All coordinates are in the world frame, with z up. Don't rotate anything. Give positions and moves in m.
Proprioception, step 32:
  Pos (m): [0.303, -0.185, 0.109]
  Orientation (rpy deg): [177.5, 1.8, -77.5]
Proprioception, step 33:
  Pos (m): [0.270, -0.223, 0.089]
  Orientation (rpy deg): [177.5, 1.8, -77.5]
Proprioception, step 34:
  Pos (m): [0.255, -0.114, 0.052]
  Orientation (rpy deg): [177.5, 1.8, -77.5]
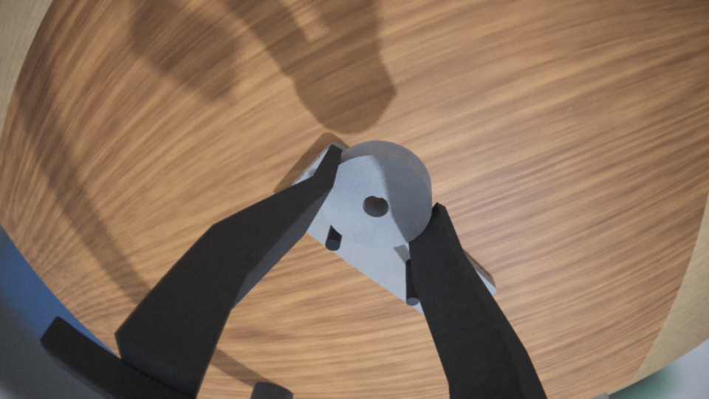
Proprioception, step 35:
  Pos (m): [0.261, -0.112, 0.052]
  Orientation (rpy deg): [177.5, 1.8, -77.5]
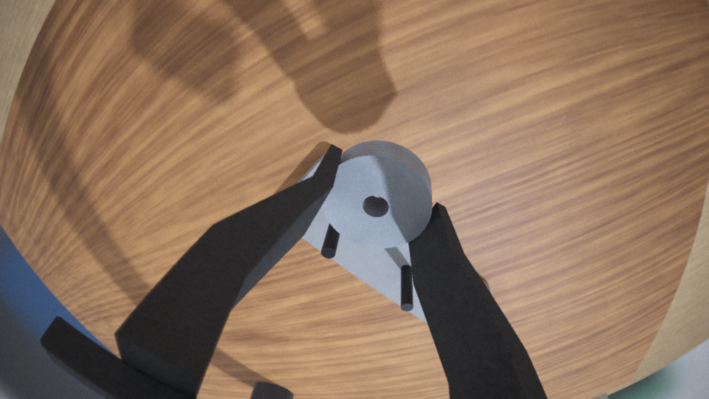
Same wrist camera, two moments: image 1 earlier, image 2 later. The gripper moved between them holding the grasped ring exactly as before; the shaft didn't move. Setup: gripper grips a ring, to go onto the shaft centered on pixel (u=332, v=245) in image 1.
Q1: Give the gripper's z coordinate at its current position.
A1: 0.052 m
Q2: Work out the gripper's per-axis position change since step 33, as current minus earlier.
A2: [-0.009, 0.111, -0.037]
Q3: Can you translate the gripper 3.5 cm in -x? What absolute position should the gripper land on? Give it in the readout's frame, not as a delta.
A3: [0.226, -0.112, 0.052]
